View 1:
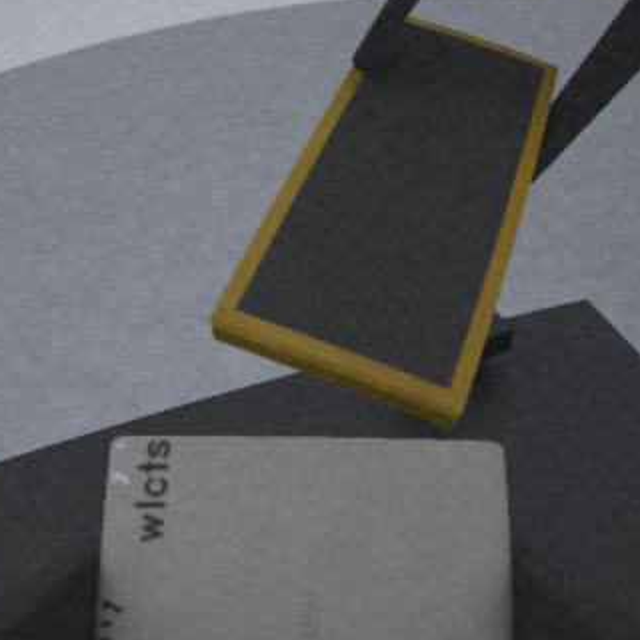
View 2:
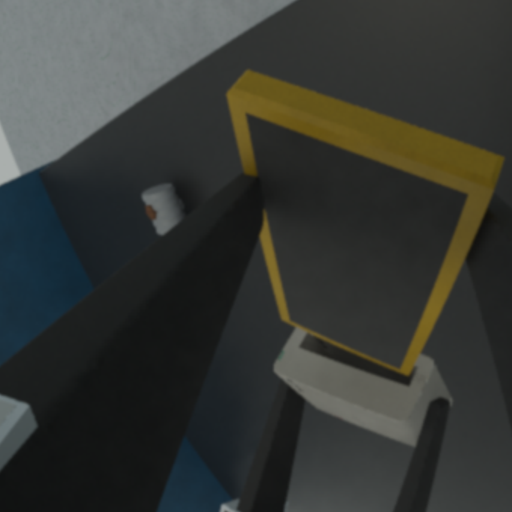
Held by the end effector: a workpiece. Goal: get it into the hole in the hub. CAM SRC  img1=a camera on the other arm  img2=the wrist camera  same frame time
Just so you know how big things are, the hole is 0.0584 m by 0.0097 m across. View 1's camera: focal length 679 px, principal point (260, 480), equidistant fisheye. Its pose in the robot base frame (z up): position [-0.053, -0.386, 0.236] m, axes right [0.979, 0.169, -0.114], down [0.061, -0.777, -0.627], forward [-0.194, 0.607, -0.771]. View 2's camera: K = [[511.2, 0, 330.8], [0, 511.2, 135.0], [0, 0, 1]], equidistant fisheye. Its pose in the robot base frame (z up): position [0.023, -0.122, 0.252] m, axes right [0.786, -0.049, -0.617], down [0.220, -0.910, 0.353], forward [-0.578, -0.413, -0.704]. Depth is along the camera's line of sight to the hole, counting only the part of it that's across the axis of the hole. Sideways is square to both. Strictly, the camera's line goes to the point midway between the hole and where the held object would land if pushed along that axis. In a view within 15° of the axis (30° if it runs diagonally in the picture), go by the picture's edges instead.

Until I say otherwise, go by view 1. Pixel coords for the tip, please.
(330, 376)

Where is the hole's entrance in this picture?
(309, 472)

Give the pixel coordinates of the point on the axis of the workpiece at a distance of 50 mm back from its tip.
(401, 211)

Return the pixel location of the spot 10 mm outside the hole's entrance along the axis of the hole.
(309, 425)

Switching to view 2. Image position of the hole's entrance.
(355, 357)

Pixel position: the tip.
(348, 340)

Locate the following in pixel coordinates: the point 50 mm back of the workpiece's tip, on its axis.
(350, 293)

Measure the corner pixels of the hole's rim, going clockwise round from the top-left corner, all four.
(308, 330), (418, 366), (409, 386), (298, 347)

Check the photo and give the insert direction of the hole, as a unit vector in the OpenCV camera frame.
[0.34, 0.72, 0.60]

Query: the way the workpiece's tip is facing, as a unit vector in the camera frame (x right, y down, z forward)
[0.01, 0.66, 0.75]

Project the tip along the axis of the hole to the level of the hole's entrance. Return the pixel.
(363, 360)

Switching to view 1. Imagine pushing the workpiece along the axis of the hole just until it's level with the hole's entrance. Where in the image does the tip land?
(331, 472)

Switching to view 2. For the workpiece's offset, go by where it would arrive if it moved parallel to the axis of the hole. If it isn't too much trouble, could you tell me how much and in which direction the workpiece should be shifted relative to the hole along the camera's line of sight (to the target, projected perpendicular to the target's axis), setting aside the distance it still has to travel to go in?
3.9 mm away from the camera

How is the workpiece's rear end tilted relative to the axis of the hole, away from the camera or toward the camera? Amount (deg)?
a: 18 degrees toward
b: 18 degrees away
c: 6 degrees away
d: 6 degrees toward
a

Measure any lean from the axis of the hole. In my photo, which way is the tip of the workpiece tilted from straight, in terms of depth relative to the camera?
Away from the camera

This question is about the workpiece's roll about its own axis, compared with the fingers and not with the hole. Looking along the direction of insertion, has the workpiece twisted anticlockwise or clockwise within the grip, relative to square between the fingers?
clockwise

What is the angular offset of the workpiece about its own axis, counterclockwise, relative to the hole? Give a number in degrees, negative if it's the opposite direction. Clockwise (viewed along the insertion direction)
+1

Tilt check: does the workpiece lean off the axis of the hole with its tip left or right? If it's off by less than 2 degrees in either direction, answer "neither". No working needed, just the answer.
Left

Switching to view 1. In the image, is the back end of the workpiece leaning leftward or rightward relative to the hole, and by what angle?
Rightward, 21°

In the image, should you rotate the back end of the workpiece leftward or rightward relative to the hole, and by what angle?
Leftward, 21°
